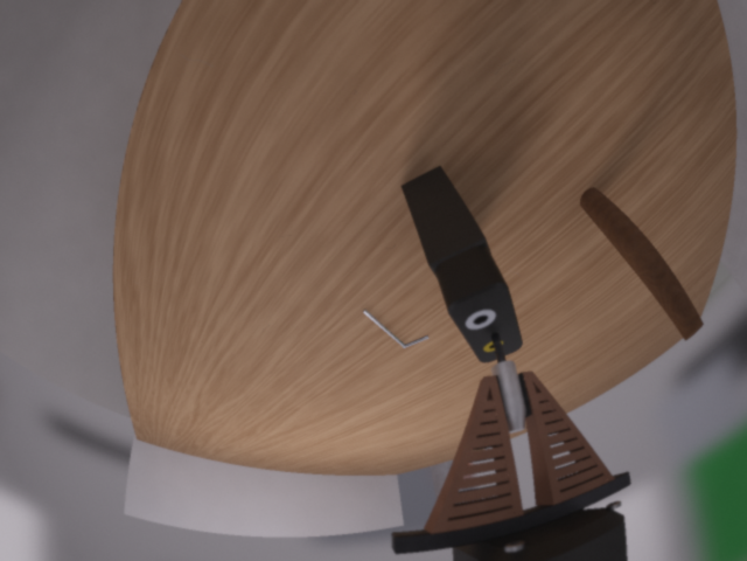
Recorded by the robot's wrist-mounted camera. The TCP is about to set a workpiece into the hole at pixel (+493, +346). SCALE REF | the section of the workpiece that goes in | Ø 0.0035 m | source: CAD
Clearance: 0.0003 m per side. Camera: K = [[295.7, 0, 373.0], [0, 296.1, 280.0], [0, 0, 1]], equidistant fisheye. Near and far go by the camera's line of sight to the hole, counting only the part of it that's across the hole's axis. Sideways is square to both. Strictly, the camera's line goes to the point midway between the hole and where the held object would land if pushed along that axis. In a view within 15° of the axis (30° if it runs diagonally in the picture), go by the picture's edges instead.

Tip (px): (494, 334)
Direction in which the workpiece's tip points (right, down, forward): [-0.02, -0.77, 0.64]
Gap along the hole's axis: 0.3 mm
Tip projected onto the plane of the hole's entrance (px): (494, 333)

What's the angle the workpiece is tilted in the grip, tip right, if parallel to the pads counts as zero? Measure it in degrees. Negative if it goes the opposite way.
0

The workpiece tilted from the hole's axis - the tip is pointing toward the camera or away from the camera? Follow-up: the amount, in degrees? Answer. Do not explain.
Toward, 1°

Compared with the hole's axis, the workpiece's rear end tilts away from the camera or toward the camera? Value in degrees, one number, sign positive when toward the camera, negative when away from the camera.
-1

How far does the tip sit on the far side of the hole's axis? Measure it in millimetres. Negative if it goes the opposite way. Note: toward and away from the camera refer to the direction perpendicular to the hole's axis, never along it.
-10.7

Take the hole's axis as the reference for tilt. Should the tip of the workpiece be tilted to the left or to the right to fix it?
The tip should be tilted to the left.

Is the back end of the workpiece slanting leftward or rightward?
It slants leftward.
